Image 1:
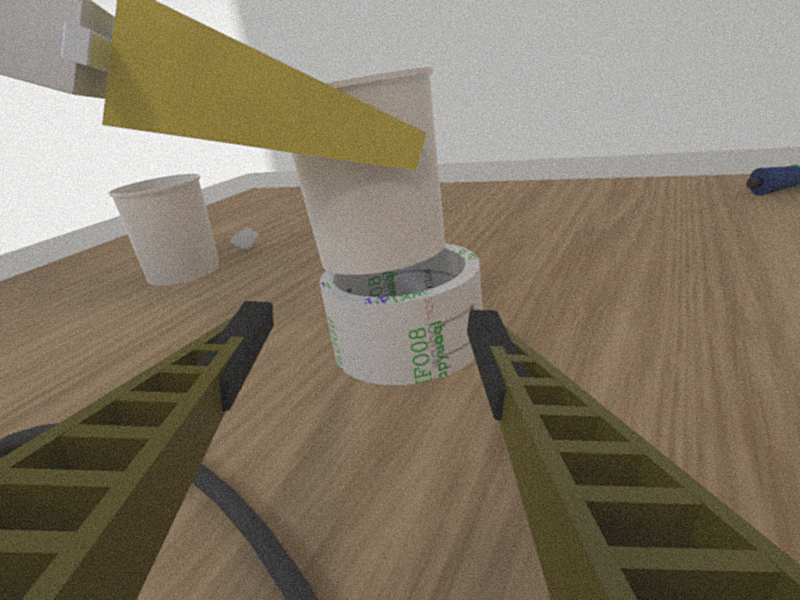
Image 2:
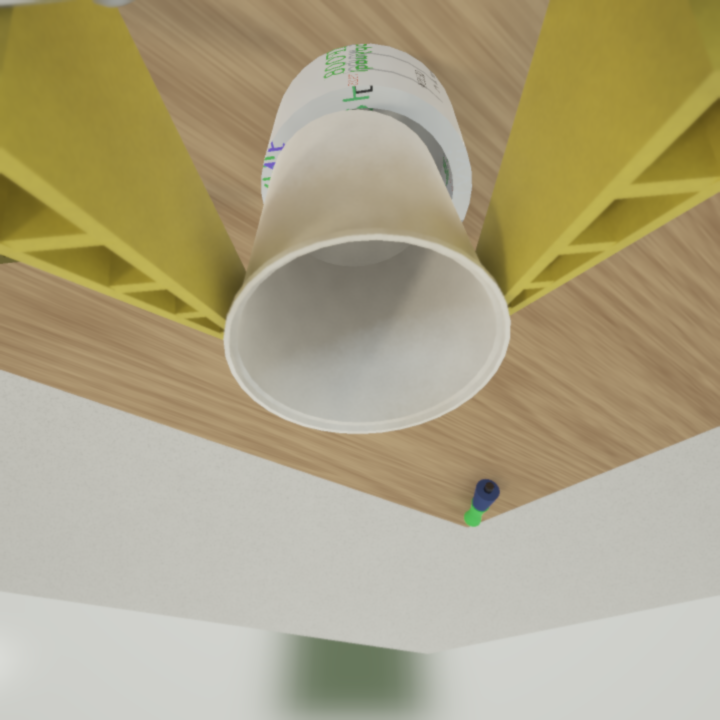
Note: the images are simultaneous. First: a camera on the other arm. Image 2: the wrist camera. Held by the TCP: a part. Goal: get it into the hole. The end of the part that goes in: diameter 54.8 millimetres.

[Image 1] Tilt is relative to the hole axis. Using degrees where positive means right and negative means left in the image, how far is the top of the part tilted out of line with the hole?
-2°
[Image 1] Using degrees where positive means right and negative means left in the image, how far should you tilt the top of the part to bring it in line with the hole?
2°
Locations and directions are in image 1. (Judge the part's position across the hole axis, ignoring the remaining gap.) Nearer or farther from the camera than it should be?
nearer
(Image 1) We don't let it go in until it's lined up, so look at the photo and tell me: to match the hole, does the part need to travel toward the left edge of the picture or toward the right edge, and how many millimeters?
Toward the right edge, 6 mm
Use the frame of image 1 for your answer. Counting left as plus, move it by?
-6 mm
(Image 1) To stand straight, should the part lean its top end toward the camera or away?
toward
